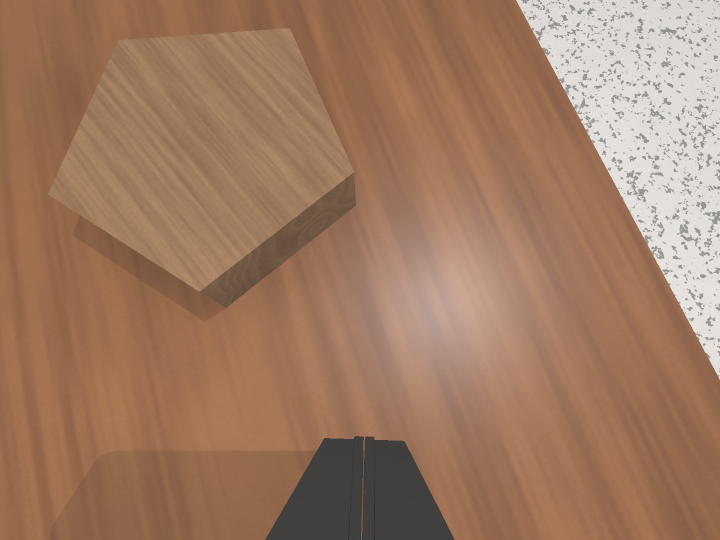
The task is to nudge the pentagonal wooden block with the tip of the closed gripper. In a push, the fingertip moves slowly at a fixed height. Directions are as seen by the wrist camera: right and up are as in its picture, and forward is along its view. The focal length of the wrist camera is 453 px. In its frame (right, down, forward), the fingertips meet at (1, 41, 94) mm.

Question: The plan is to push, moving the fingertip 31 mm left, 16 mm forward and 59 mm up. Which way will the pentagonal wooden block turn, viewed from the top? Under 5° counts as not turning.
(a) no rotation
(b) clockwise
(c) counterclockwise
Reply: a
